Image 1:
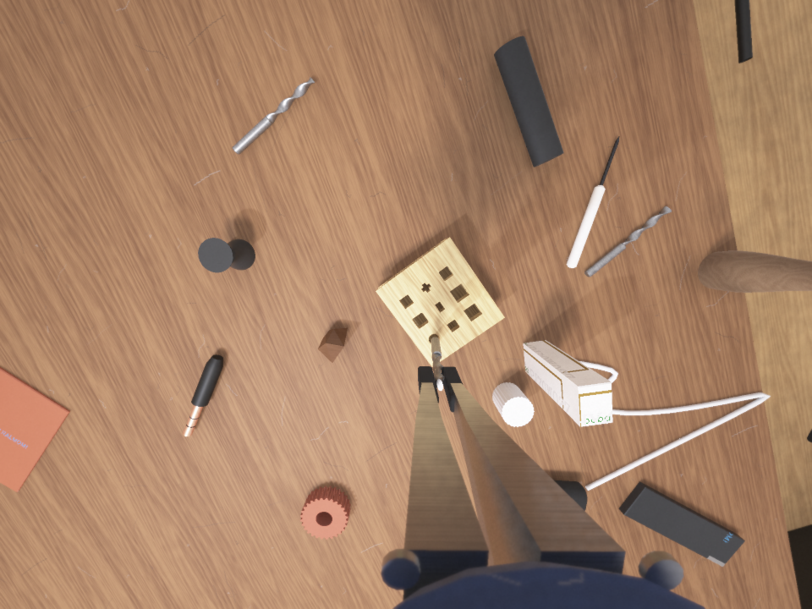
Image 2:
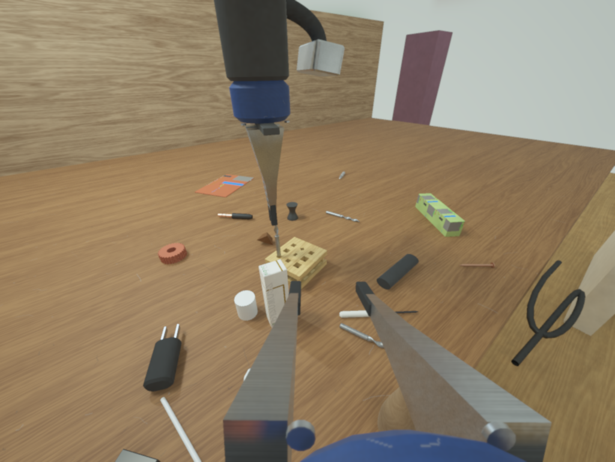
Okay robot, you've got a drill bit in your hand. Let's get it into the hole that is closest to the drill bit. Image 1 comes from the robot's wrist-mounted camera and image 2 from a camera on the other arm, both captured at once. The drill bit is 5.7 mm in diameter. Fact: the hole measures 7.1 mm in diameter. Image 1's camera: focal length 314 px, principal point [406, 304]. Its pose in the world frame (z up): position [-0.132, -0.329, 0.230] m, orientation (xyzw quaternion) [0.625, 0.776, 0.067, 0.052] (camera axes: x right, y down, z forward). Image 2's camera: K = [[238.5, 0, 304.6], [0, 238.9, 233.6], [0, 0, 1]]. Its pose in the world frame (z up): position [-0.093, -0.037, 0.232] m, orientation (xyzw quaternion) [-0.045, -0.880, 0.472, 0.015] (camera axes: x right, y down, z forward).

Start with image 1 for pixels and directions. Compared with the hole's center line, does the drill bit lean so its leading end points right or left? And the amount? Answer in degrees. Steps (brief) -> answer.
Leading end at [435, 340]
50 mm back along its center line: [438, 368]
If it were straight, that would be at [444, 368]
The difference has a component of 6.0 px left
At about 1.96 px/mm, that's 6.0 / 1.96 = 3.1 mm
Its rear end leans asin(3.1 / 50) = 4° that way, so its leading end points right
So: 4 degrees right

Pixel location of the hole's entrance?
[434, 339]

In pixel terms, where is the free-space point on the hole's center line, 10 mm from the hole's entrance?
[435, 343]

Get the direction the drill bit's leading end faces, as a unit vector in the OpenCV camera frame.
[0.06, -0.17, 0.98]

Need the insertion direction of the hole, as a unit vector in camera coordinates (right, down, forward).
[0.00, -0.17, 0.99]

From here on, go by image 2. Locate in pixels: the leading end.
[278, 255]

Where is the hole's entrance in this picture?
[279, 256]

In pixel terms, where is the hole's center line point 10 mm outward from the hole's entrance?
[278, 250]

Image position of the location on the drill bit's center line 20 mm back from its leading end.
[277, 242]

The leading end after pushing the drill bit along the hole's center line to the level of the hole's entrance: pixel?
[279, 256]

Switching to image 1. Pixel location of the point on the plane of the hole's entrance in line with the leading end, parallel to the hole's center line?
[434, 339]
